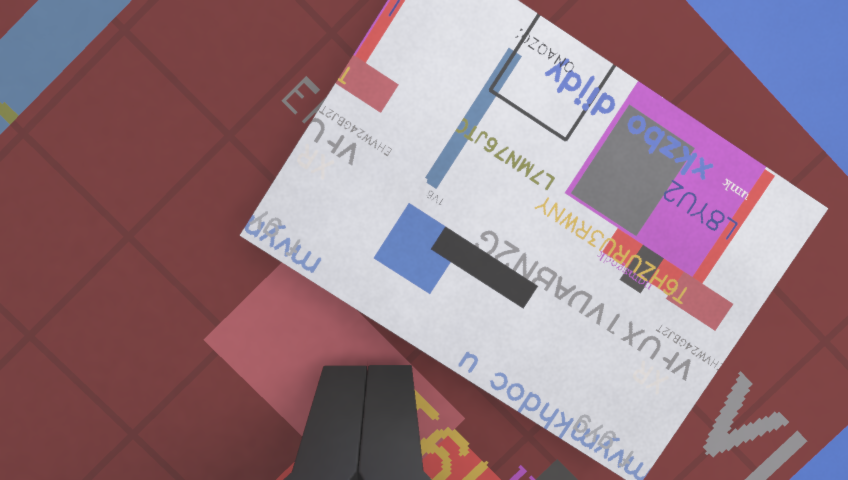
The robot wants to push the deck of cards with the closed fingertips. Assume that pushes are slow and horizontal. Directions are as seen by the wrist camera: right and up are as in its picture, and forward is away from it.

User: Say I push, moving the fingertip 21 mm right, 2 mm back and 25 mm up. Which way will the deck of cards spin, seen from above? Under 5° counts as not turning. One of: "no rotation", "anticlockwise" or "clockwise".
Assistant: no rotation
